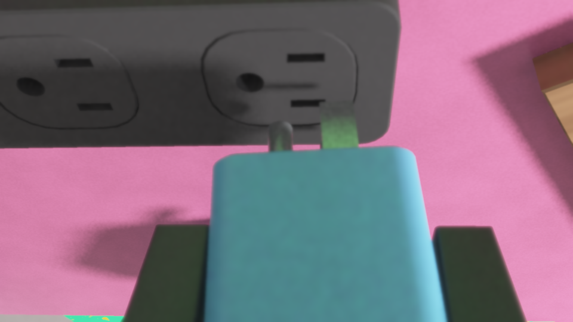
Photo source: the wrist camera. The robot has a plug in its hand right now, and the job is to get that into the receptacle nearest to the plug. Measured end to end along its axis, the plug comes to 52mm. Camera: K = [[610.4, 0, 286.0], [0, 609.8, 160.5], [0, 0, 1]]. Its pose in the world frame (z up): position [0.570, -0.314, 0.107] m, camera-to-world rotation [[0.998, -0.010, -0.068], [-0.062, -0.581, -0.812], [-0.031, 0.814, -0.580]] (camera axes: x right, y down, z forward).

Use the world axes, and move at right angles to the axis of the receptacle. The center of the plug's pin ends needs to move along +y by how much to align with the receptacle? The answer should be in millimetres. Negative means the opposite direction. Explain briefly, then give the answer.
Move right ≈ -6.0 mm, along [1.00, -0.07, 0.00]
Move farther from the camera ≈ -7.1 mm, along [-0.07, -1.00, 0.00]
y: -6.0 × -0.07 + -7.1 × -1.0 = 7.5 mm
Answer: 7.5

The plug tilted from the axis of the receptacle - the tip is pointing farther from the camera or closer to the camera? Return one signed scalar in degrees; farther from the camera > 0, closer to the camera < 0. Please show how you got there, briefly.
If it were straight, the plug would be seen about 51° from end-on
It's seen about 51° from end-on
Its tail end leans 51 - 51 = 0°
Answer: 0

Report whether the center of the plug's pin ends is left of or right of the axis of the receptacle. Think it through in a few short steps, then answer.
Tip at (309, 125), receptacle at (280, 82)
Gap along the axis ≈ 4.7 mm
Pushed straight in, it lands at (309, 107)
Its miss has a component of 30.2 px right
Scale that way ≈ 5.06 px/mm
Offset = 30.2 / 5.06 = 6.0 mm
Answer: right

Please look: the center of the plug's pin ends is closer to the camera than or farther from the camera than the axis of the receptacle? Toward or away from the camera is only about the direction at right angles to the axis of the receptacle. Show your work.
Tip at (309, 125), receptacle at (280, 82)
Gap along the axis ≈ 4.7 mm
Pushed straight in, it lands at (309, 107)
Its miss has a component of 24.2 px farther from the camera
Scale that way ≈ 3.38 px/mm
Offset = 24.2 / 3.38 = 7.2 mm
Answer: farther

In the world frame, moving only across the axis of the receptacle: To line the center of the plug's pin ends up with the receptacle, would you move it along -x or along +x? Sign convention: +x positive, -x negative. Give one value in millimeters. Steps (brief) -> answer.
Move right ≈ -6.0 mm, along [1.00, -0.07, 0.00]
Move farther from the camera ≈ -7.1 mm, along [-0.07, -1.00, 0.00]
x: -6.0 × 1.0 + -7.1 × -0.07 = -5.5 mm
Answer: -5.5

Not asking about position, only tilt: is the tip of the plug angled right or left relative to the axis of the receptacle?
left

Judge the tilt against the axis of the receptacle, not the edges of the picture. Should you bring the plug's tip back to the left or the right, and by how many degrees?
The right, 3°

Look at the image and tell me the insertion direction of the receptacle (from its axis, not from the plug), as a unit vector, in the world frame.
[0.00, 0.00, -1.00]

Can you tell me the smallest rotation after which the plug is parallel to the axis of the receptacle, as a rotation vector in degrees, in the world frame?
[0, -3, 0]

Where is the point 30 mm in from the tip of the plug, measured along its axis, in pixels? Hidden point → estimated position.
(318, 262)

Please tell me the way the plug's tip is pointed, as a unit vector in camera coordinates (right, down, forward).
[-0.03, -0.81, 0.59]

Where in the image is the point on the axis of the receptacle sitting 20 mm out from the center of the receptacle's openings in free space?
(275, 167)

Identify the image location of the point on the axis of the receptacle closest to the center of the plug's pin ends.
(279, 100)
